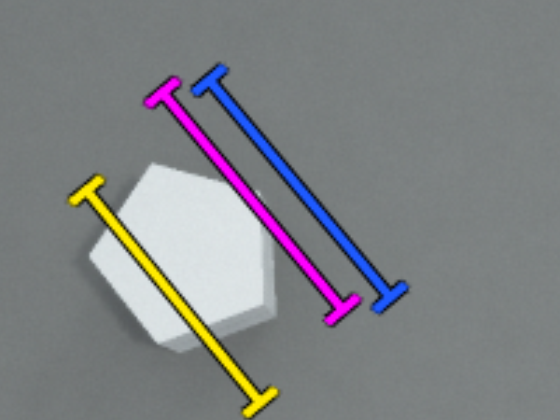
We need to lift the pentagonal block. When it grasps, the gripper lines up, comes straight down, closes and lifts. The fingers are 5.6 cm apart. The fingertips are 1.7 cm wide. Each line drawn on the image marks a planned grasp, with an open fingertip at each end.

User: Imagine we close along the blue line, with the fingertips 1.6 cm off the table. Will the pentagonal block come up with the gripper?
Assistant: No.
